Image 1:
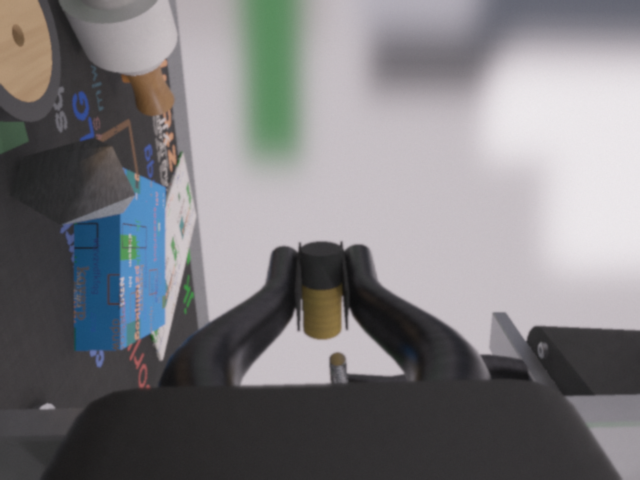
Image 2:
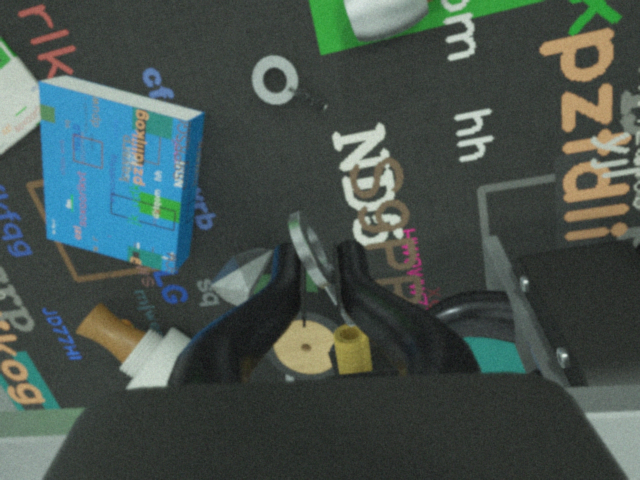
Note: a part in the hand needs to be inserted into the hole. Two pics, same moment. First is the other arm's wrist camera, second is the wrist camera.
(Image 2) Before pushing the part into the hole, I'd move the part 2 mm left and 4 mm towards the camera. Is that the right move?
No. That move goes the wrong way. Swing the part's tail end 18° right, pivoting on its tip. Shift the part 2 mm left and 4 mm away from the camera. Then slide it straight in.
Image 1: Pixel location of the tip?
(337, 358)
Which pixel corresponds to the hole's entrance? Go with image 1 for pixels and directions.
(322, 330)
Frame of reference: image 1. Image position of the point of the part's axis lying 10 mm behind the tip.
(338, 380)
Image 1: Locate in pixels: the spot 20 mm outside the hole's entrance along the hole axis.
(323, 390)
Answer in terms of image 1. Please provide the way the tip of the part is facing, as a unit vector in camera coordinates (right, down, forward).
[-0.06, -0.78, -0.62]
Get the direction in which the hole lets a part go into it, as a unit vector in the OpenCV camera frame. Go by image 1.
[-0.01, -0.94, -0.35]
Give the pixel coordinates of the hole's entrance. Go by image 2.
(350, 333)
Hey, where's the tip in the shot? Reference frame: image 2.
(354, 320)
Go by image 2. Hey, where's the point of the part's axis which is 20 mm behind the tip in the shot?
(323, 268)
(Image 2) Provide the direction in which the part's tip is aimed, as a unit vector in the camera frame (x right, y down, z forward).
[0.45, 0.79, 0.41]
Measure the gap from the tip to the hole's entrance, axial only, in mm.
8
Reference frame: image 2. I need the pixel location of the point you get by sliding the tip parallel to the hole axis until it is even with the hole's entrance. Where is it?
(357, 341)
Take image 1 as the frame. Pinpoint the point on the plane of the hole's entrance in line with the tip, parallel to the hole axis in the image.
(337, 334)
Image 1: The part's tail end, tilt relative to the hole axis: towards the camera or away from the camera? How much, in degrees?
18° away
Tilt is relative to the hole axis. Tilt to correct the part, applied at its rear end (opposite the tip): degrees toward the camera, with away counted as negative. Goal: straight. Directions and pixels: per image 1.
18°
